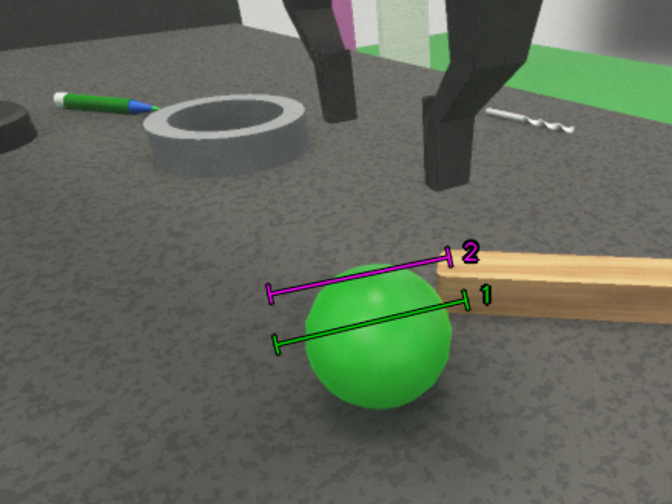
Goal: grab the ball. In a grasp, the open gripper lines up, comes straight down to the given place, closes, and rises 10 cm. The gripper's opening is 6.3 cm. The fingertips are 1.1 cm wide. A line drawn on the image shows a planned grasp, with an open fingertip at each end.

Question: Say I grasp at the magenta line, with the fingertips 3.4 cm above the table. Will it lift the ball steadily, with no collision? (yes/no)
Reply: no
